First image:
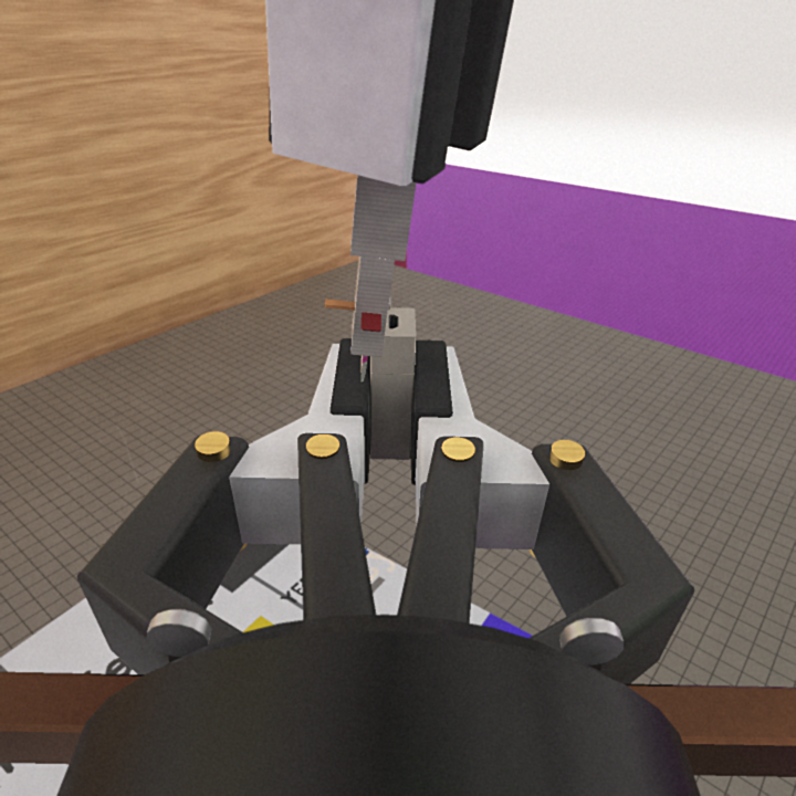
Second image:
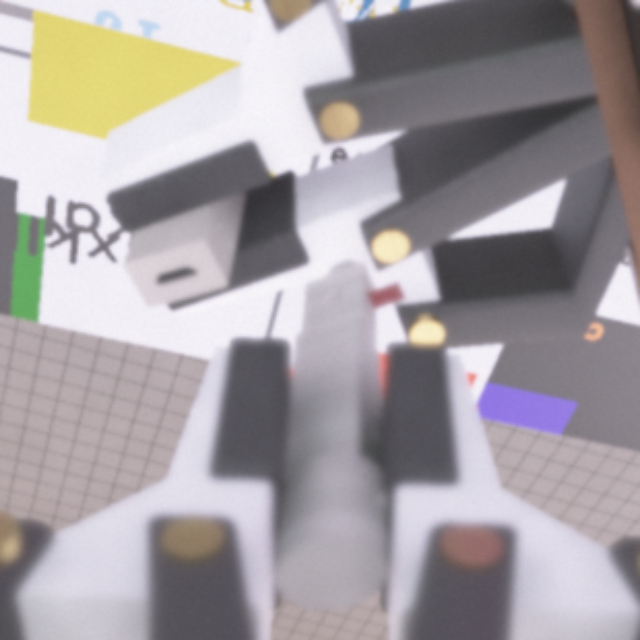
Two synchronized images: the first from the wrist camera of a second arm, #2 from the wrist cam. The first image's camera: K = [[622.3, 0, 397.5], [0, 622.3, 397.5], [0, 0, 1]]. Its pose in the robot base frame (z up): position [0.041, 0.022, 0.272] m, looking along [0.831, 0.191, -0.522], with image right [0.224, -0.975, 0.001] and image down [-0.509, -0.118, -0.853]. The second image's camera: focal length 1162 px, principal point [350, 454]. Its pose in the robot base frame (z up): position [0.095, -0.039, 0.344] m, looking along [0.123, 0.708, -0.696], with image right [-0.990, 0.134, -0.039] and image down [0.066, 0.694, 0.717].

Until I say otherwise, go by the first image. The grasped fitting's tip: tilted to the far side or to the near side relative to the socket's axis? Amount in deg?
far side, 5 deg
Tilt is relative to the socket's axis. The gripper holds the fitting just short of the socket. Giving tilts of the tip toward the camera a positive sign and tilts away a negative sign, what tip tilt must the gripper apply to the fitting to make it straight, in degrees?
+5°
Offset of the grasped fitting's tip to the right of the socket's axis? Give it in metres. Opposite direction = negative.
-0.0046
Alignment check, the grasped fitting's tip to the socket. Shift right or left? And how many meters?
right, 0.0046 m
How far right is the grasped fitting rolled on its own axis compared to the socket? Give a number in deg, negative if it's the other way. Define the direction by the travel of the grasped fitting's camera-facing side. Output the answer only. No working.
3
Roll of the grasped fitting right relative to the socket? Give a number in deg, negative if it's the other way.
3
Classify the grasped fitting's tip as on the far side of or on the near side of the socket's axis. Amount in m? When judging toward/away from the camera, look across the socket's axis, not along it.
near side, 0.0203 m
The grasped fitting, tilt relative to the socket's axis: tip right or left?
left
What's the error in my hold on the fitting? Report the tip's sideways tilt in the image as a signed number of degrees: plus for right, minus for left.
-6°
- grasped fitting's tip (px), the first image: [362, 376]
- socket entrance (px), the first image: [393, 321]
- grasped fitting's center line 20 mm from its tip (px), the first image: [378, 235]
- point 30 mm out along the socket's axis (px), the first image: [398, 122]
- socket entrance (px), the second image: [175, 275]
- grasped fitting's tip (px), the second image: [341, 262]
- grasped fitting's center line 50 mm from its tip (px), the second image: [332, 540]
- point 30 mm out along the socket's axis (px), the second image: [131, 444]
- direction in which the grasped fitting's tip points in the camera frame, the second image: [0.01, -0.61, 0.79]
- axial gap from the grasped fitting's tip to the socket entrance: 0.0010 m
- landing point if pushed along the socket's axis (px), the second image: [342, 257]
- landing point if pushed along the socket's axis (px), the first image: [362, 383]
